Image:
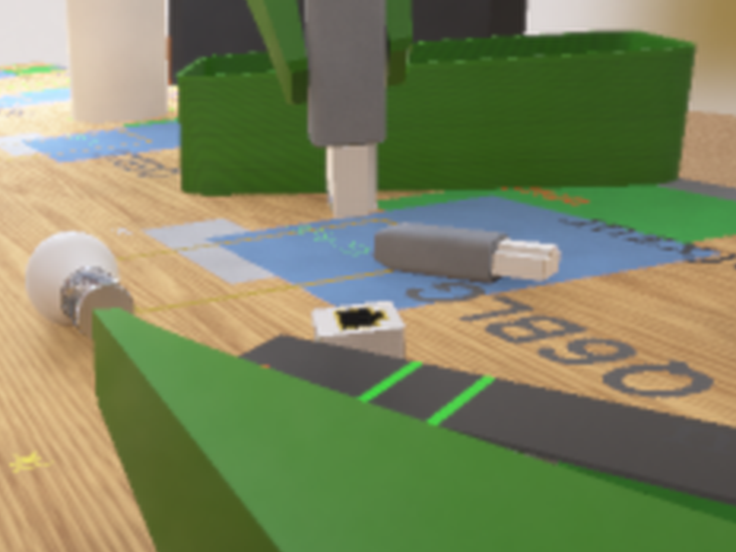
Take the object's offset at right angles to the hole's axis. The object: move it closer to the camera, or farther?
Closer
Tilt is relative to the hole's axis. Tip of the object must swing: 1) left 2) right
2
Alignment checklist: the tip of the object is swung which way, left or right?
left
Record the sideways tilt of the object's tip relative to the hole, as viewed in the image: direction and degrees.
Left, 3.9°
